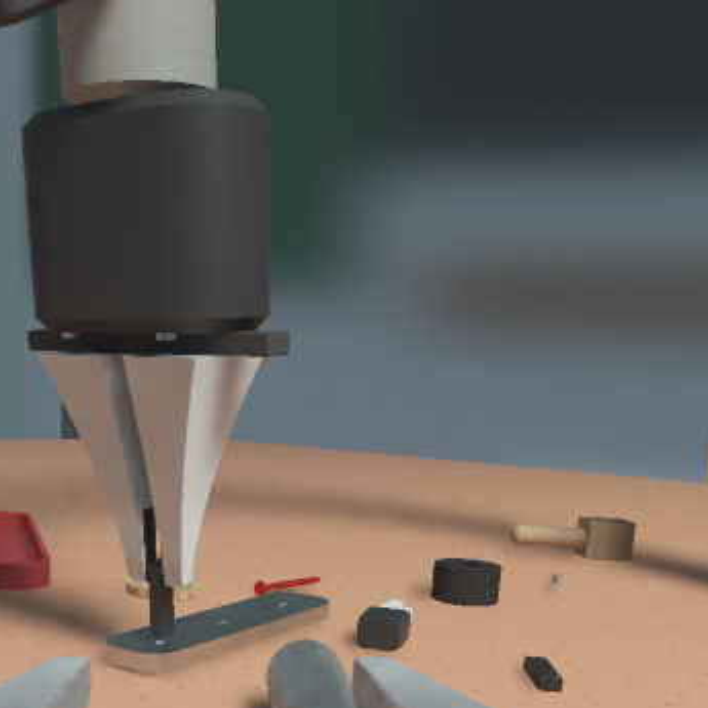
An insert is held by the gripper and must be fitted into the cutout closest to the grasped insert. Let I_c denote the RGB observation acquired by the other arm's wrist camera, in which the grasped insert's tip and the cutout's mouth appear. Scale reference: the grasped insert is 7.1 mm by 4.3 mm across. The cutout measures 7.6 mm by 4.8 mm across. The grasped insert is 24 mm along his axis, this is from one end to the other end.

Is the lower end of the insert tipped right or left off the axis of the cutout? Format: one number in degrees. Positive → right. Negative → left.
3

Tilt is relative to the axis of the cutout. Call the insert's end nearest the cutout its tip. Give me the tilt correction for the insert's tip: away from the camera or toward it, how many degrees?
Toward the camera, 10°

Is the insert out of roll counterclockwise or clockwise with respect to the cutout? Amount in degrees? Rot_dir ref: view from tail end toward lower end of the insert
Can't tell exactly from this view: probably between 27 deg clockwise and 16 deg counterclockwise. A closer look or another angle would help.

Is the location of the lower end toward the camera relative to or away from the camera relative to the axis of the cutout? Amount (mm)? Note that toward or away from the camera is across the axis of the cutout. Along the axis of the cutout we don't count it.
Can't tell exactly from this view: somewhere between 1.0 mm toward and 10.0 mm away. A closer look or another angle would help.
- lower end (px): [162, 634]
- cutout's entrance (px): [152, 642]
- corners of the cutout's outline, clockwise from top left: [139, 643], [154, 639], [166, 641], [151, 646]
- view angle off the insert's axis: 65 deg
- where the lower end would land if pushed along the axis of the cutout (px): [162, 639]
